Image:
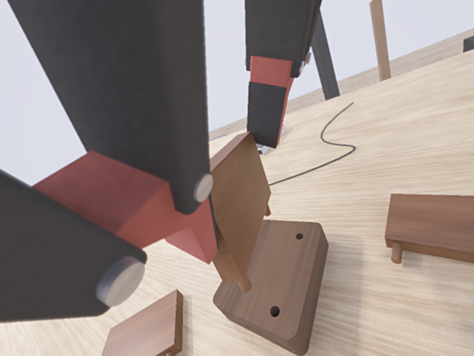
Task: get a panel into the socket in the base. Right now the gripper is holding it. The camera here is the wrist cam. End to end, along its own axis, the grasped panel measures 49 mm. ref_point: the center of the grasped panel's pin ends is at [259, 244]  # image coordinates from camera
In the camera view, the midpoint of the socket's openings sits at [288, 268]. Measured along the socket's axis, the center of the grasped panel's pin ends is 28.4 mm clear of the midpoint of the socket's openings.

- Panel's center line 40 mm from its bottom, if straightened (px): [220, 177]
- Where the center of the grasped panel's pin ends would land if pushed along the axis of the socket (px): [280, 278]
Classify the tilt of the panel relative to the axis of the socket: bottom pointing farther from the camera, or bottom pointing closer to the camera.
Closer
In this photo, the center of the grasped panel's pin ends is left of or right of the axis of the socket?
Left
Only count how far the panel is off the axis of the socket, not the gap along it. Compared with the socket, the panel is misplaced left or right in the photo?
Left
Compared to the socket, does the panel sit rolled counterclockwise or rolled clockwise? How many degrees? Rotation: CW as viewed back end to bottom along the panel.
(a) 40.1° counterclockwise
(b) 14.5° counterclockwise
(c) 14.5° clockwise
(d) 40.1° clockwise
b
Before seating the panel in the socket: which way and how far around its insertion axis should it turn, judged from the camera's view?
clockwise 14.5°
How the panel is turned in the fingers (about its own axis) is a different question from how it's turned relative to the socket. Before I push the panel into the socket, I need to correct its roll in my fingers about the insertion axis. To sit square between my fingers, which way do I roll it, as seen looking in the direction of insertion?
Clockwise
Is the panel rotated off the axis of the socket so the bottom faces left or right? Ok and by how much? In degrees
Left, 7.8°
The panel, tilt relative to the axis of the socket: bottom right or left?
Left
